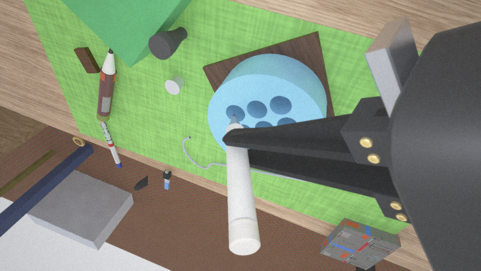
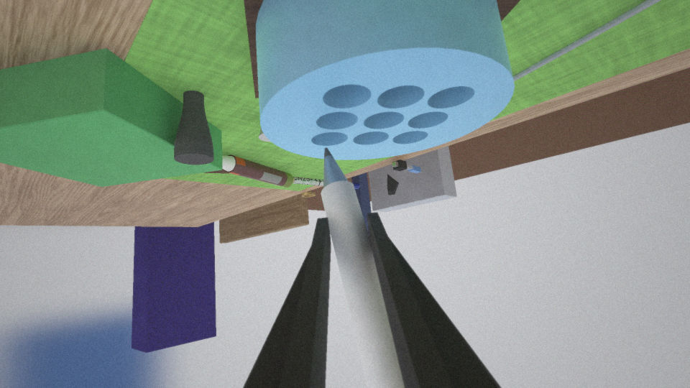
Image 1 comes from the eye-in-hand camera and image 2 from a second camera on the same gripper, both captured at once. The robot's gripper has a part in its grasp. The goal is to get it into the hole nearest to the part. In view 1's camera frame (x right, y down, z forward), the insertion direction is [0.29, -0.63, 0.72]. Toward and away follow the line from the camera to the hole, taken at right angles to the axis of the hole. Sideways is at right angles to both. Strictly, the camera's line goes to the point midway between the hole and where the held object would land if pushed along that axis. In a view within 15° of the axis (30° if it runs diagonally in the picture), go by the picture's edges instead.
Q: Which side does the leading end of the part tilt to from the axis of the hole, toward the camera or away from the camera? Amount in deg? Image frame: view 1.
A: away, 12°
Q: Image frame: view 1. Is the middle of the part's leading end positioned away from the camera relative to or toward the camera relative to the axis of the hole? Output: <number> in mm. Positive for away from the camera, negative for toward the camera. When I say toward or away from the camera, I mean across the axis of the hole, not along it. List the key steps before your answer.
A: View 1: leading end at x=233, y=114, hole at x=235, y=113
View 2: leading end at x=326, y=148, hole at x=329, y=139
Let g be the gap along the axis, d the offset away from view 1's camera, and s the offset to the right in view 1
s ≈ -0.9 mm
In view 1 it looks 1.4 mm out along the axis: 0.64 g + 0.77 d = 1.4
In view 2 it looks 4.6 mm out along the axis: 0.93 g + 0.3 d - 0.19 s = 4.6
Solving: g = 5.7 mm, d = -2.9 mm
So: -2.9
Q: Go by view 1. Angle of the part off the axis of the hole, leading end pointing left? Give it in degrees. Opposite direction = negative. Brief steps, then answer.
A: Leading end at x=233, y=114
50 mm back along its center line: x=236, y=148
If it were straight, that would be at x=213, y=150
The difference has a component of 19.2 px right
At about 1.28 px/mm, that's 19.2 / 1.28 = 15.0 mm
Its back end leans asin(15.0 / 50) = 17° that way, so its leading end points left
So: 17
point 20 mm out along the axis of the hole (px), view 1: x=228, y=125
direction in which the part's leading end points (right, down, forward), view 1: [-0.07, -0.60, 0.79]
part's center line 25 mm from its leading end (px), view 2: x=336, y=187
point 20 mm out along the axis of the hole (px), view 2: x=333, y=175
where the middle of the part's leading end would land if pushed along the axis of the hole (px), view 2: x=325, y=138
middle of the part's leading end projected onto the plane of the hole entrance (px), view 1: x=235, y=111
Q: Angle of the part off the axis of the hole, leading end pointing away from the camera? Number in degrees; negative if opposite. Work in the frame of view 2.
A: 20
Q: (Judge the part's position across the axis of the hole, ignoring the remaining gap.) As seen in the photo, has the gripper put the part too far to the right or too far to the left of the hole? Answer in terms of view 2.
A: It has put it too far to the left.
